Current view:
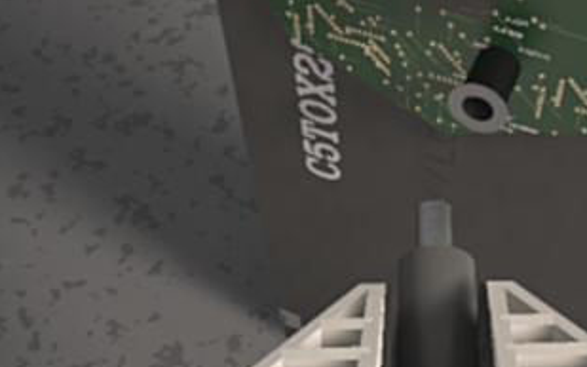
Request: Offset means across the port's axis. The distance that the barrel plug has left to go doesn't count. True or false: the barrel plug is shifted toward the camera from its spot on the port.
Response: True
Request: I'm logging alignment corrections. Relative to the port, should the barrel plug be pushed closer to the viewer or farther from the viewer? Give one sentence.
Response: It should be pushed farther from the viewer.
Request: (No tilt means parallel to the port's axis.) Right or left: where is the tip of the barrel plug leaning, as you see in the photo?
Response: left
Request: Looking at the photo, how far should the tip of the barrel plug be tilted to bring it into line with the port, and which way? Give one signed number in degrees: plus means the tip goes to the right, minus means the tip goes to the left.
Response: 22°
